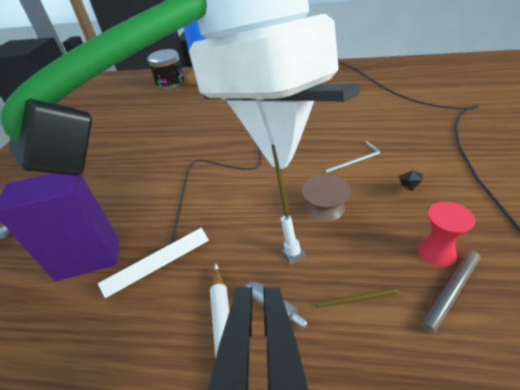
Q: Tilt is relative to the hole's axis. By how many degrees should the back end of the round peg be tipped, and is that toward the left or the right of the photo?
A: 2°, toward the left.

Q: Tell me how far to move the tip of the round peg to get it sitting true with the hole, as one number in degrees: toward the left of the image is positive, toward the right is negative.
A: -2°

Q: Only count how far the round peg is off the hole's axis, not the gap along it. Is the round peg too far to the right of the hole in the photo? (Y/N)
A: Y
